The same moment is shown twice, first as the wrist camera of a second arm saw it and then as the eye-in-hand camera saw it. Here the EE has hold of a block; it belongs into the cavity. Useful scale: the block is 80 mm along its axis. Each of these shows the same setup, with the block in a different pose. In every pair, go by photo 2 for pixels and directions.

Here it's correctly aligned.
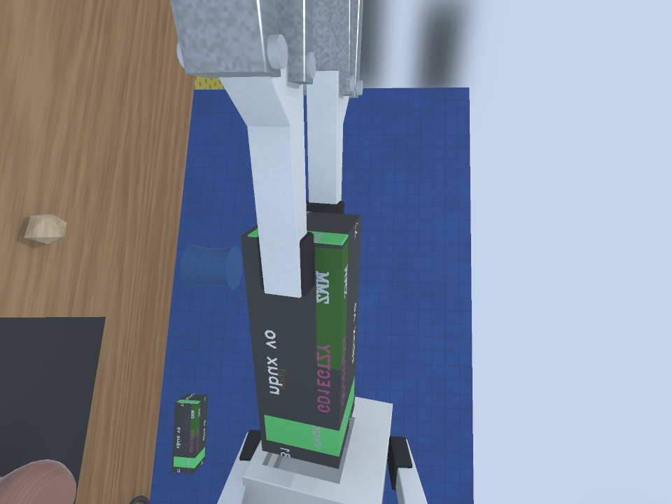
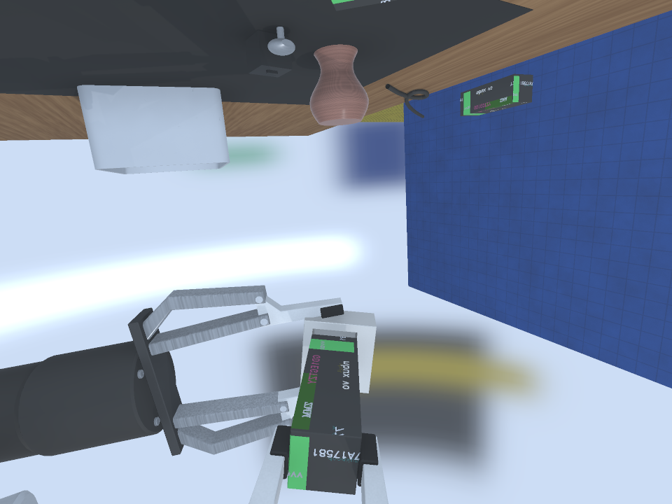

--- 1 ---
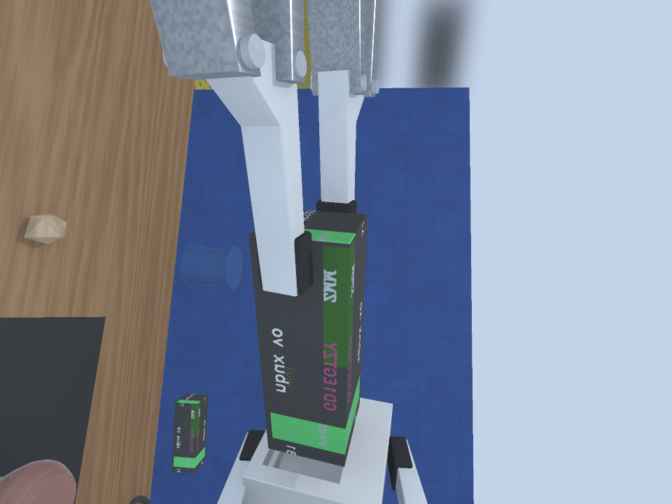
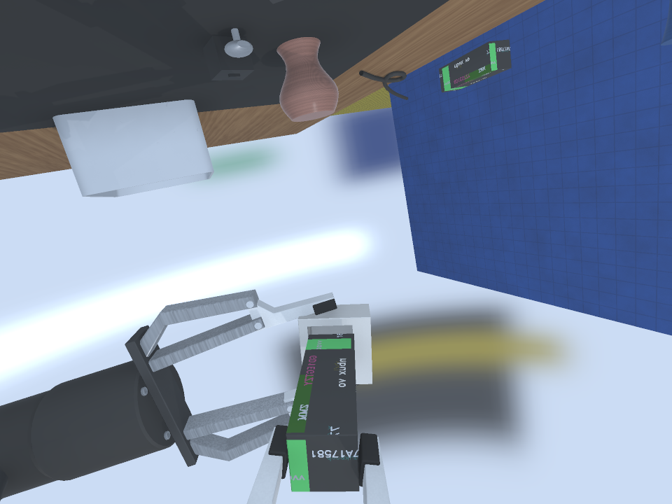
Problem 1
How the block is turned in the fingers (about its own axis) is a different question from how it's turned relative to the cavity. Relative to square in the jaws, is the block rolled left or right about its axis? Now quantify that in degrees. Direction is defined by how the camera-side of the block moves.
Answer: Left, 7°
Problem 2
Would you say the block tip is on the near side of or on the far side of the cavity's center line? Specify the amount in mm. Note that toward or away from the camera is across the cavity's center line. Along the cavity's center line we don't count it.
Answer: Far side, 1.6 mm
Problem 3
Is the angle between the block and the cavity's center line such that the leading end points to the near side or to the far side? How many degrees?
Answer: 0°
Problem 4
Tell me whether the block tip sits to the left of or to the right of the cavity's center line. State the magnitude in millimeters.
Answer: Right, 1.4 mm
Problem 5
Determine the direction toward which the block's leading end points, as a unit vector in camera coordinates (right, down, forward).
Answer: [0.04, -0.25, 0.97]
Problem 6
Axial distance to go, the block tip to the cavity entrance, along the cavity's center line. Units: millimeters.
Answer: 6.3 mm

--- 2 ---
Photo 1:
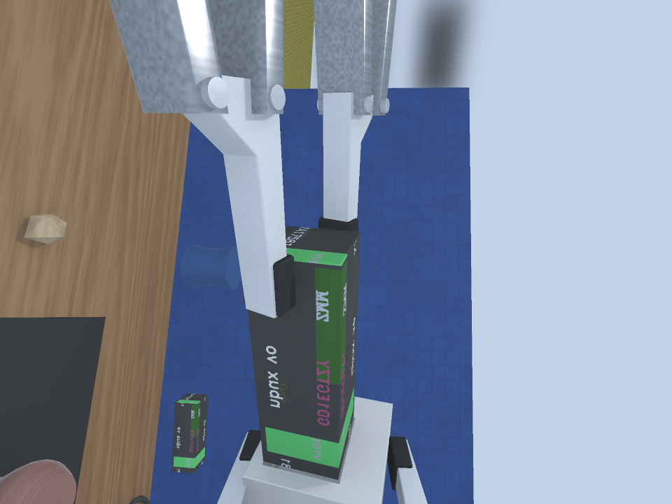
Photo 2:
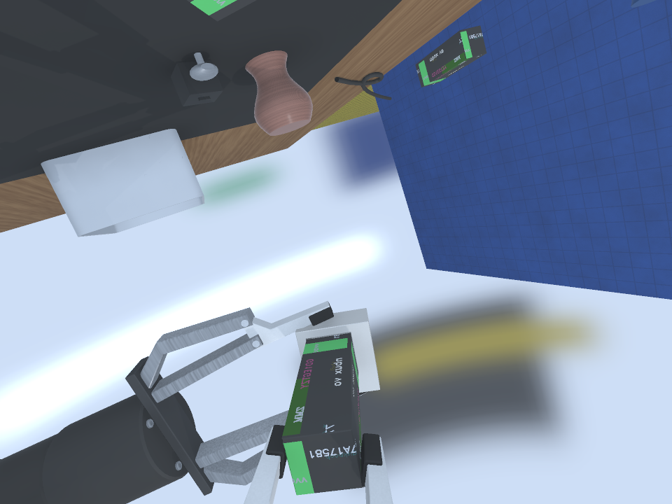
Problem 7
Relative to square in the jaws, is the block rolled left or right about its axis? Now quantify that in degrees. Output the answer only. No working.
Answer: Left, 15°
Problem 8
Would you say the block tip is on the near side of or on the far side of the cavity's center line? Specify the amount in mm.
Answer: Near side, 0.2 mm
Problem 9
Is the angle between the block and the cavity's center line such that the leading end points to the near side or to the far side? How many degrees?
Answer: 0°
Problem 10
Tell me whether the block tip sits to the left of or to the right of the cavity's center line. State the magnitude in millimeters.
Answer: Right, 0.1 mm
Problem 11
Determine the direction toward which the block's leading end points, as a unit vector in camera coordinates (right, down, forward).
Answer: [0.04, -0.23, 0.97]
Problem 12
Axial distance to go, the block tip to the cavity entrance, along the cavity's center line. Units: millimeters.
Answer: 0.6 mm

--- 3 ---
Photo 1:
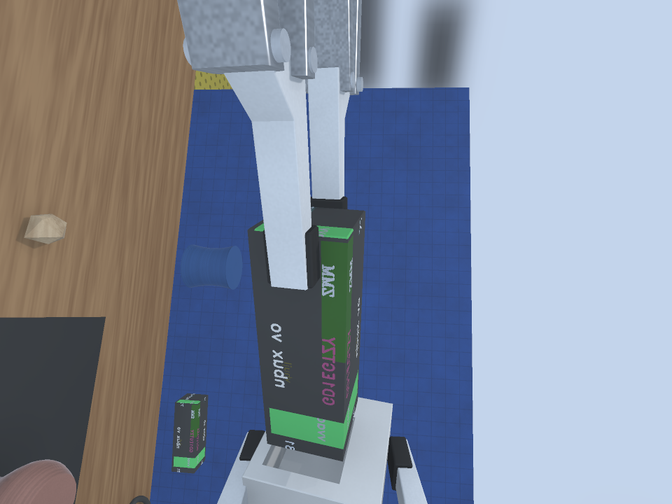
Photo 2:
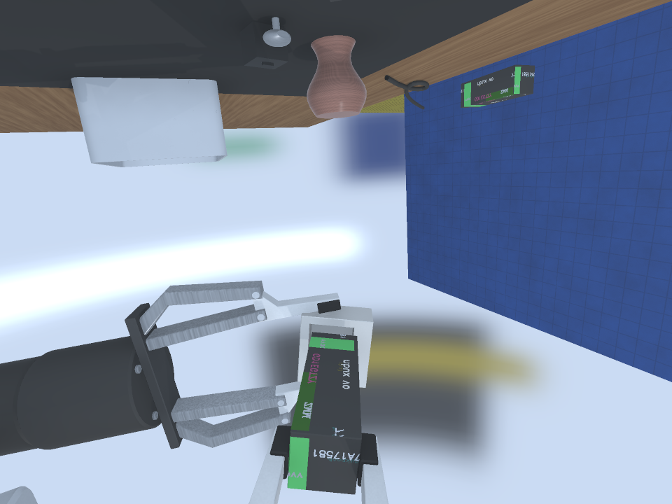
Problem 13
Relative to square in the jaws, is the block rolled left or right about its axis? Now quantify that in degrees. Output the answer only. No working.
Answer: 0°
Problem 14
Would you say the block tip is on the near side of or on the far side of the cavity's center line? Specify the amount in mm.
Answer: Far side, 0.9 mm
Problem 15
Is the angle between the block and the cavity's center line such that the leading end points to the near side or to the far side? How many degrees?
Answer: 0°
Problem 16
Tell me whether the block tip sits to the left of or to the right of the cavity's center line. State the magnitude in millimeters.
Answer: Right, 2.2 mm
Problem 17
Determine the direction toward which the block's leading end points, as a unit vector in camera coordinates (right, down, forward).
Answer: [0.04, -0.25, 0.97]
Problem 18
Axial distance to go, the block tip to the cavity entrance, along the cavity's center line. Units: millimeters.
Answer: 7.2 mm

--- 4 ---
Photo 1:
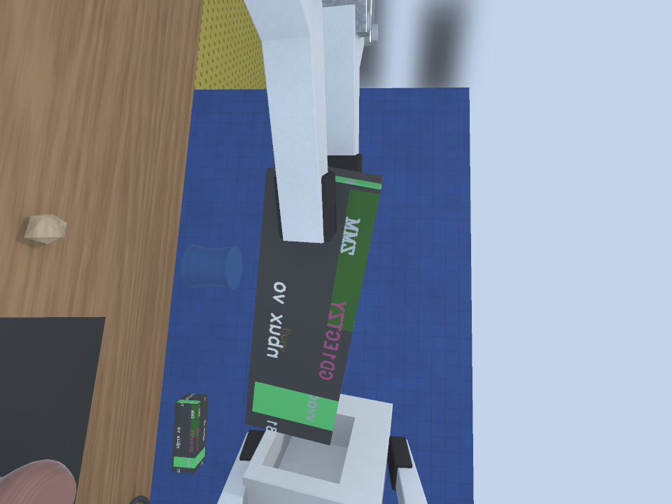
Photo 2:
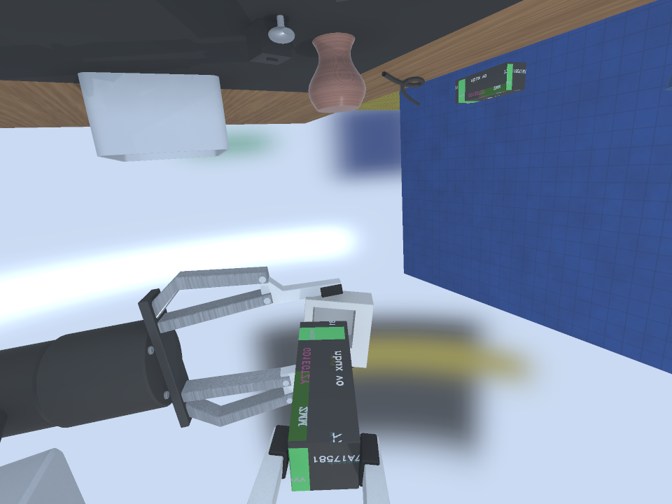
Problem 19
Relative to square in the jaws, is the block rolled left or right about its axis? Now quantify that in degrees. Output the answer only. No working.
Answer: Left, 4°
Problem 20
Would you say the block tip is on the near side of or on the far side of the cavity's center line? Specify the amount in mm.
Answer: Near side, 3.1 mm
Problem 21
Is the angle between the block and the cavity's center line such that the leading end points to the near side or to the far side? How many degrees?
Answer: Near side, 8°
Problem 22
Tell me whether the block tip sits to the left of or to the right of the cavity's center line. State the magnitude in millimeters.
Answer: Left, 5.0 mm
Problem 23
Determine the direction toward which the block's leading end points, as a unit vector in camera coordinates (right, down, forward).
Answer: [-0.04, -0.39, 0.92]
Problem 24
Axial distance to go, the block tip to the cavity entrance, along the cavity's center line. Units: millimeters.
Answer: 22.1 mm

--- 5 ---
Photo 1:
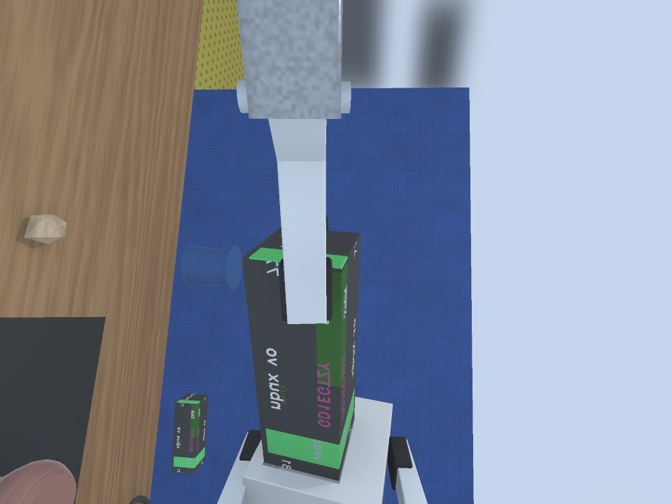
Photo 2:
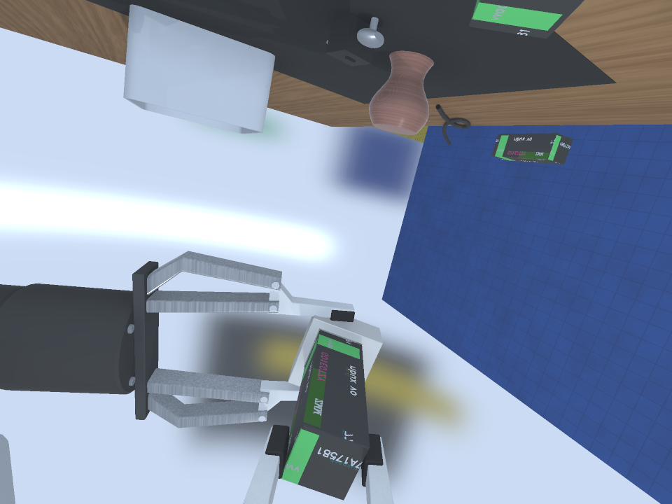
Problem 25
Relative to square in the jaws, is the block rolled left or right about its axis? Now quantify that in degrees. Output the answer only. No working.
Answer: Right, 17°
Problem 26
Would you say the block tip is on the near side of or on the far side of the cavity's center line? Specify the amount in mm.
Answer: Far side, 0.1 mm
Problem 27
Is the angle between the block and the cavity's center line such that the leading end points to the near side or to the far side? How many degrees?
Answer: 0°
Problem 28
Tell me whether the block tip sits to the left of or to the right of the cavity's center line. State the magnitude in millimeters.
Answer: Right, 0.2 mm
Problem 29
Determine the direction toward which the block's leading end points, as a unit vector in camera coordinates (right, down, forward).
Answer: [0.04, -0.23, 0.97]
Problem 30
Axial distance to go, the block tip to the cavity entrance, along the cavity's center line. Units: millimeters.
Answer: 0.3 mm
